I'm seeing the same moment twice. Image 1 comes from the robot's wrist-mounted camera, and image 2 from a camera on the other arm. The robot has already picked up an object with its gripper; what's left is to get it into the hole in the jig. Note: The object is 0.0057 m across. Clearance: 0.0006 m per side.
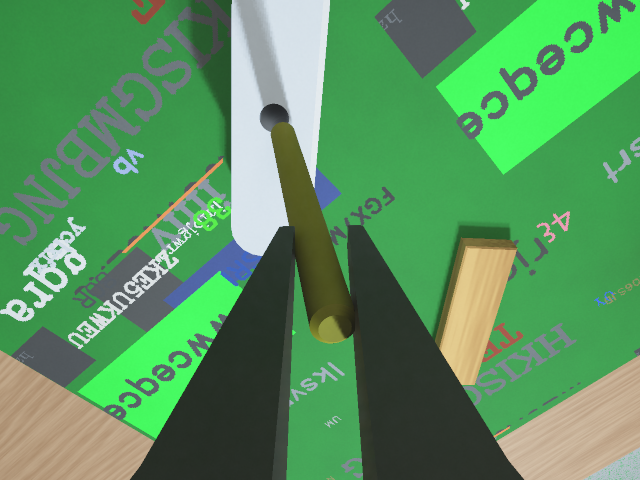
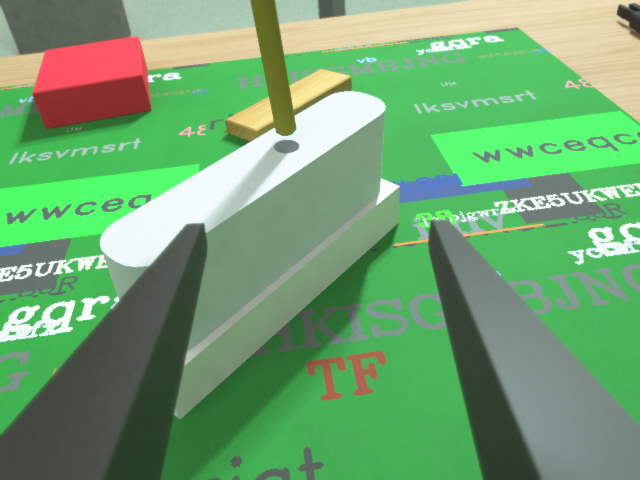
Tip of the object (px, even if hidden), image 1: (282, 133)
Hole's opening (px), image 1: (274, 118)
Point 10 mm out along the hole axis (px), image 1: (271, 131)
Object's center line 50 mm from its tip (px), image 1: (309, 233)
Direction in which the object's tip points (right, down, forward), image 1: [-0.15, -0.48, 0.86]
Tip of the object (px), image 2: (286, 132)
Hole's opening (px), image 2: (286, 146)
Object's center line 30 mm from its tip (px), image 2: (265, 18)
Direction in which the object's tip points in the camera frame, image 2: [0.13, 0.80, 0.59]
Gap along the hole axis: 2.1 mm
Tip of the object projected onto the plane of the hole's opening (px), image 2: (287, 139)
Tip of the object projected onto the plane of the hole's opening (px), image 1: (283, 130)
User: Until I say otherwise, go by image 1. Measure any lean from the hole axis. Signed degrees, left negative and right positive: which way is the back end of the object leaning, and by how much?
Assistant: +8°
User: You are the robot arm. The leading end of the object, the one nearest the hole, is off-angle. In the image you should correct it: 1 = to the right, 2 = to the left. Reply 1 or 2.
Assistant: 1
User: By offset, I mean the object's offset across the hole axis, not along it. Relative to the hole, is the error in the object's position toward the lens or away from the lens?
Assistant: Away from the lens
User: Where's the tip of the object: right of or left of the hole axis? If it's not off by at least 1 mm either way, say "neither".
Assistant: Right
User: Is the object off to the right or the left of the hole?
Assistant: It's off to the right.
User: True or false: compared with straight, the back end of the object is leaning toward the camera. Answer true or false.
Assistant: true
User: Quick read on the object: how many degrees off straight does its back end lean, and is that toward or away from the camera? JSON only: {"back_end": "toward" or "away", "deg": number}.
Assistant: {"back_end": "toward", "deg": 2}
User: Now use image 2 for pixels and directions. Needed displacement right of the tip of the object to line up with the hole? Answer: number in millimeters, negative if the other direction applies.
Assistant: -0.2
